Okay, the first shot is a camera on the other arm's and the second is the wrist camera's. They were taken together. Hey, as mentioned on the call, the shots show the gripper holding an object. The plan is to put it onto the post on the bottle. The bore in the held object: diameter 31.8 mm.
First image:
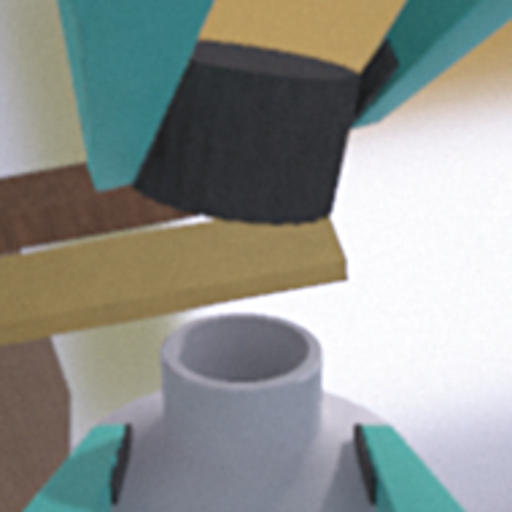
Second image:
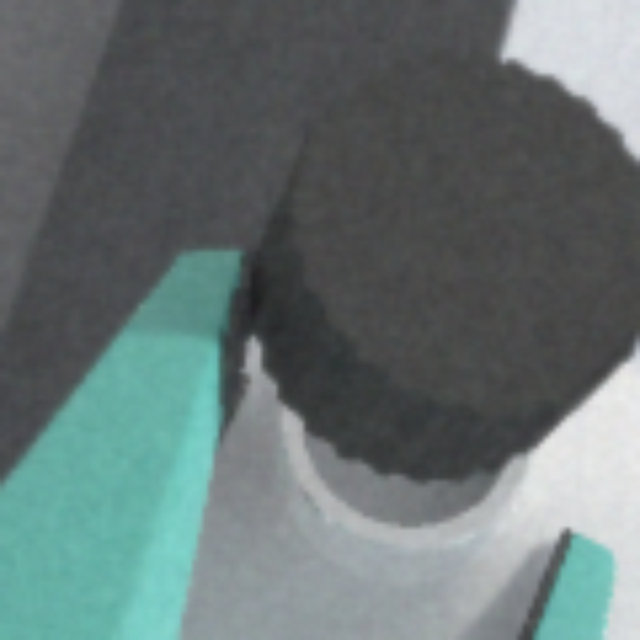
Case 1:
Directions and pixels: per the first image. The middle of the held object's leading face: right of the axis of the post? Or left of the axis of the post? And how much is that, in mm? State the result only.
2 mm left
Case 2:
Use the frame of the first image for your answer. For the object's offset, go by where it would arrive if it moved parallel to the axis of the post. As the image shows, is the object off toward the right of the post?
No
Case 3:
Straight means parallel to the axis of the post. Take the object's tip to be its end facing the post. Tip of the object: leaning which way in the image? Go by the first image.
Left
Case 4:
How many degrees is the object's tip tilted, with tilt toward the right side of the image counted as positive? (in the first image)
-9°
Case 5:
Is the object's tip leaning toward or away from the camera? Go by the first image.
It's leaning toward the camera.
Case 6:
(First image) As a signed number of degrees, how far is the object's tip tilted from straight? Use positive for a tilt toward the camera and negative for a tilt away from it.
+4°
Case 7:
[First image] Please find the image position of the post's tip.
(242,347)
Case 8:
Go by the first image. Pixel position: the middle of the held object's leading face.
(231,191)
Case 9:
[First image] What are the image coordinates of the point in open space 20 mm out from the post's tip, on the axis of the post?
(241,250)
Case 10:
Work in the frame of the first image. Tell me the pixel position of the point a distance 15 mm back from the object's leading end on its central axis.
(244,107)
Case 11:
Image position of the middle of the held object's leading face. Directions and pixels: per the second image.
(419,309)
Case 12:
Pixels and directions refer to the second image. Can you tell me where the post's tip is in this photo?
(408,418)
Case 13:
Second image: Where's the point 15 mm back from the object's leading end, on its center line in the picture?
(457,255)
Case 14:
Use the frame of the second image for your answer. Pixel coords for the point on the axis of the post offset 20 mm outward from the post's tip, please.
(420,363)
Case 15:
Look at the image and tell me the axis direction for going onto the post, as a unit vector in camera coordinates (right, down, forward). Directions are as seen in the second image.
[-0.02, 0.51, 0.86]
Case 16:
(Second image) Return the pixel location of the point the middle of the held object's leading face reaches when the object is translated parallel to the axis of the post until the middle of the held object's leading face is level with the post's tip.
(401,401)
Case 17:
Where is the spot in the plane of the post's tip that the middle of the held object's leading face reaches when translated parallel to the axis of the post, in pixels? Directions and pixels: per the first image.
(233,343)
